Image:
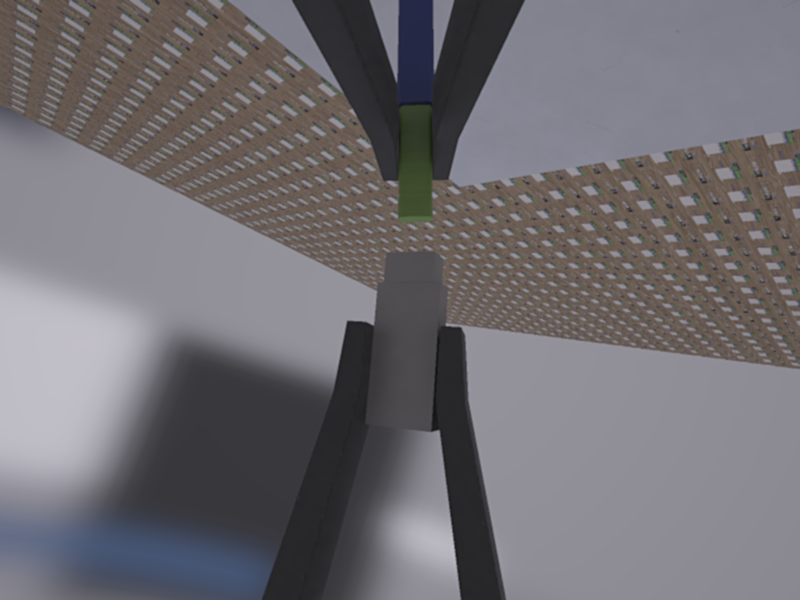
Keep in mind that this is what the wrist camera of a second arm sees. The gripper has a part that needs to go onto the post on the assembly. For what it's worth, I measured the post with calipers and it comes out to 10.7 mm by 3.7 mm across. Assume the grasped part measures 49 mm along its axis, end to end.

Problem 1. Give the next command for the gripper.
Tilt the part's back end 4 degrees right and 8 degrees towards the camera, pivoting on its leading end. Turn it 17 degrees clockwise, as seen from its back end. Move the part 2.4 mm away from the camera. Then guide it straight on.
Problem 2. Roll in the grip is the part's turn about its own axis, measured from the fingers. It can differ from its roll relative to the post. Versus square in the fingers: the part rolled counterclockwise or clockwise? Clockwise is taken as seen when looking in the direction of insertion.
Counterclockwise
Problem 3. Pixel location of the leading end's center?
(415, 255)
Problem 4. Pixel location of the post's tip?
(415, 219)
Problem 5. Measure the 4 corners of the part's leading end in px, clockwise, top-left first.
(385, 252), (435, 250), (444, 258), (396, 259)
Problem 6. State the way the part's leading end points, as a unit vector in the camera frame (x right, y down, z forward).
[0.08, -0.98, 0.16]
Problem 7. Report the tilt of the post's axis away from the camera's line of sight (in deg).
63 degrees
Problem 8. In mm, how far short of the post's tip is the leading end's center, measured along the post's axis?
13.0 mm
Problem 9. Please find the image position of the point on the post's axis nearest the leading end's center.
(415, 258)
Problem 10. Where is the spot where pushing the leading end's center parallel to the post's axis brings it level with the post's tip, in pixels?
(415, 215)
